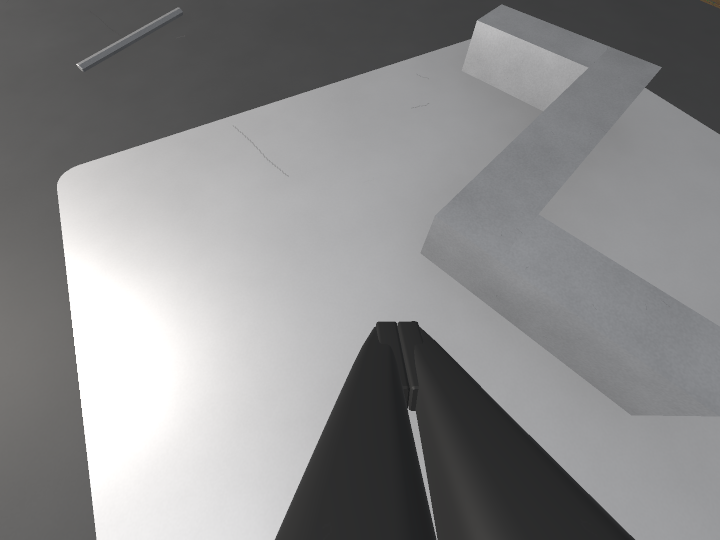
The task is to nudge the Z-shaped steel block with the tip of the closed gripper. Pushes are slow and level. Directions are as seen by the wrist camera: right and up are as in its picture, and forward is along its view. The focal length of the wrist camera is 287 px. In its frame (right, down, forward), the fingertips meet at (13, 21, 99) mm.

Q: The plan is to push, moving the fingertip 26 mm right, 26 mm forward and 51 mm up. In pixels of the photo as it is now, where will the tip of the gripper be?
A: (448, 200)

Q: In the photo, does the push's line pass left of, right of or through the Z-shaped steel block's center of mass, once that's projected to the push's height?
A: Left of it

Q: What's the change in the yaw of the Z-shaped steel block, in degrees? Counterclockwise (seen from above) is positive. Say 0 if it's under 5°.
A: -7

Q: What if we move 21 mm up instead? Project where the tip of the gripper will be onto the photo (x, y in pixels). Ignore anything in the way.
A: (396, 270)

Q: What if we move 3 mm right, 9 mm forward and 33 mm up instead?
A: (401, 237)
